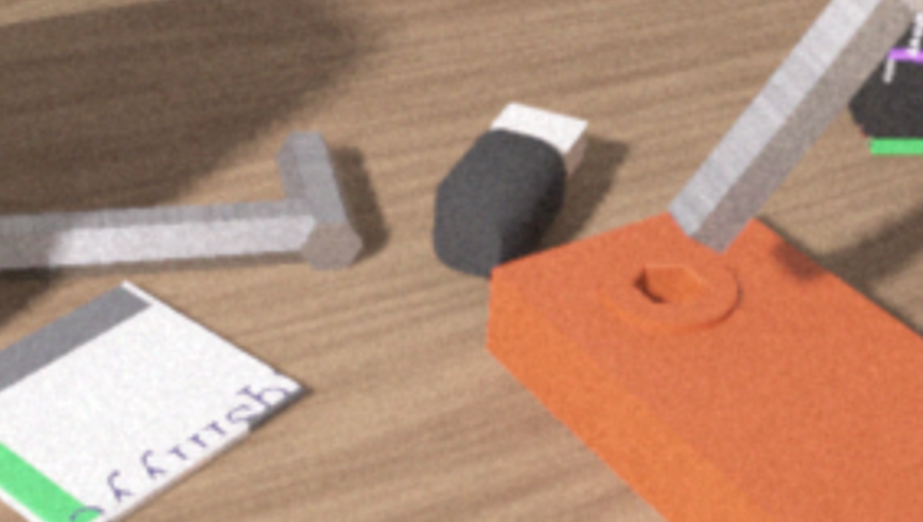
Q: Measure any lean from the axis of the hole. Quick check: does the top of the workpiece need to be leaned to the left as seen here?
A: Yes.
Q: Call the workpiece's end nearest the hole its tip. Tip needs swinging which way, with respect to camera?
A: Away from the camera.
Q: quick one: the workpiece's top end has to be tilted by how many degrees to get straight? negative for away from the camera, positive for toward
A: +9°
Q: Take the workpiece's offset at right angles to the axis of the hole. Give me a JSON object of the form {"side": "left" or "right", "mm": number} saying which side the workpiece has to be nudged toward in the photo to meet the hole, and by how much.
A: {"side": "left", "mm": 2.4}
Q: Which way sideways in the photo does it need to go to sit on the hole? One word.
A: left
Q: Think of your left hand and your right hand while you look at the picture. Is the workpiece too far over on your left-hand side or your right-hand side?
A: It's too far over on the right-hand side.
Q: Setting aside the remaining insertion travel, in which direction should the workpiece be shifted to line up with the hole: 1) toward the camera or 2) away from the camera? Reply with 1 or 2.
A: 2
